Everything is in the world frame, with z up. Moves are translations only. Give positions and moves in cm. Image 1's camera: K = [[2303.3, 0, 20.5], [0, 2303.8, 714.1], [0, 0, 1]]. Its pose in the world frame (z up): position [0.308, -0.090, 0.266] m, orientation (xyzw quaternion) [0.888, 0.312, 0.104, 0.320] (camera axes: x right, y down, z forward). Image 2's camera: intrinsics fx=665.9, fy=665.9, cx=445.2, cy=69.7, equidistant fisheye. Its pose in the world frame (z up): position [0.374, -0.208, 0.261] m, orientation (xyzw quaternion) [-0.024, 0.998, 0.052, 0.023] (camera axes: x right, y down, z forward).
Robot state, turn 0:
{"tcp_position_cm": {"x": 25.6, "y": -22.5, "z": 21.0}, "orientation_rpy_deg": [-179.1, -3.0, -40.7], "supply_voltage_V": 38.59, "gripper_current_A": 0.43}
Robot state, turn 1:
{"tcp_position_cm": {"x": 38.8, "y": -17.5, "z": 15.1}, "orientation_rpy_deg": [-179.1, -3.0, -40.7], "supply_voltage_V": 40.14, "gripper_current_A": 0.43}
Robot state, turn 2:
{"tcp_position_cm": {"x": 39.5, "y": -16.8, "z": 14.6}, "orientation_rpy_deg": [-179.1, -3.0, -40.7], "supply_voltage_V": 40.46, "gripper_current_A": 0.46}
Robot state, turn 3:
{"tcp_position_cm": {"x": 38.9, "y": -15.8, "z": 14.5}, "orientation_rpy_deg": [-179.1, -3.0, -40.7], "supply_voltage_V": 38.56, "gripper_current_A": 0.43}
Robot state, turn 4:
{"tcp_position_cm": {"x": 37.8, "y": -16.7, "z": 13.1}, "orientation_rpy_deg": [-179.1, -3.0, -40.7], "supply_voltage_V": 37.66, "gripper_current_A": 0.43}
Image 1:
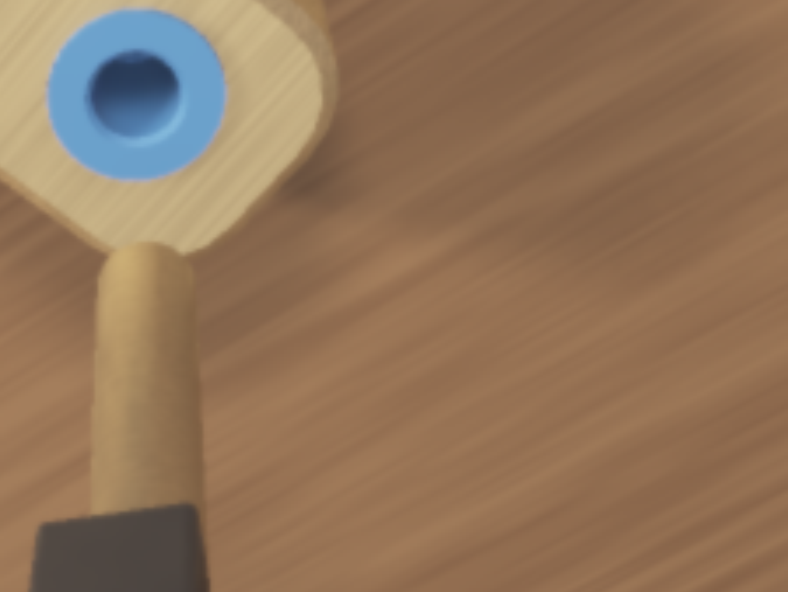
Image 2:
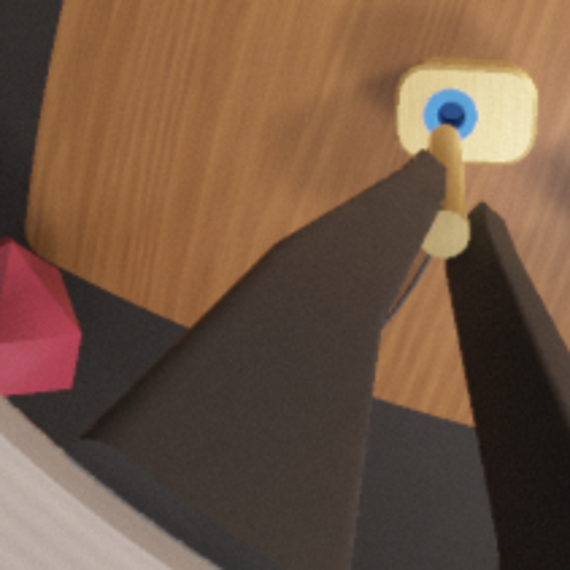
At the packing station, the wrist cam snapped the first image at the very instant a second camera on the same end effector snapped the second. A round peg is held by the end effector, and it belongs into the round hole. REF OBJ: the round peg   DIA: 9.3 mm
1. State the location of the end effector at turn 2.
{"x": 39.5, "y": -16.8, "z": 14.6}

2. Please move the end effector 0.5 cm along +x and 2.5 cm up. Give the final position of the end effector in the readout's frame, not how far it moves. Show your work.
Now at {"x": 37.8, "y": -16.7, "z": 13.1}
Move by {"x": 0.5, "y": 0.0, "z": 2.5}
x: 37.8 + 0.5 = 38.3
y: -16.7 + 0.0 = -16.7
z: 13.1 + 2.5 = 15.6
Final answer: {"x": 38.3, "y": -16.7, "z": 15.6}

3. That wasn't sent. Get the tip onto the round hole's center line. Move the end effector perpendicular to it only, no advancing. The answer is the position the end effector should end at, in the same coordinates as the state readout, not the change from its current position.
{"x": 37.8, "y": -16.7, "z": 13.1}
